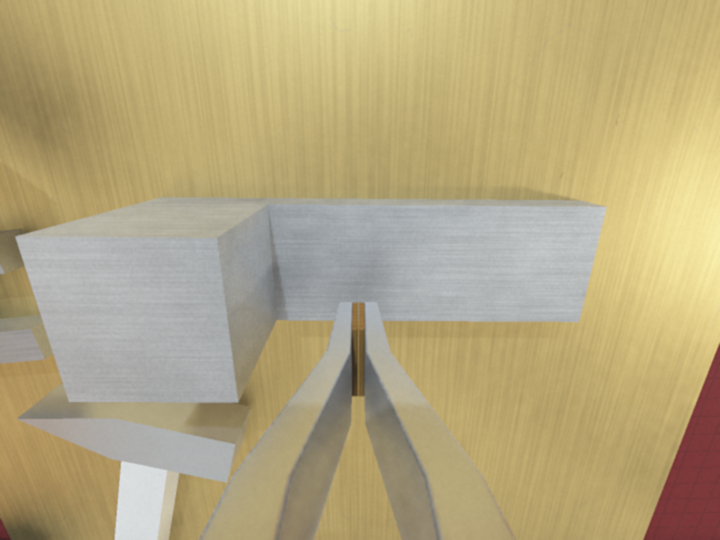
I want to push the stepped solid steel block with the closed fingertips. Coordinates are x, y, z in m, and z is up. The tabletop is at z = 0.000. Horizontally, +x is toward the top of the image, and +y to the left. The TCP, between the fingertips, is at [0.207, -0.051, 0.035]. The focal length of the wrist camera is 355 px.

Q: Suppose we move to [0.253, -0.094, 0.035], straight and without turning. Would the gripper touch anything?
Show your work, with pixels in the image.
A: Path of the gripper's tip: [358, 333] to [503, 193]
Height above the table: 0.035 m to 0.035 m
Nothing is in the way.
Answer: No
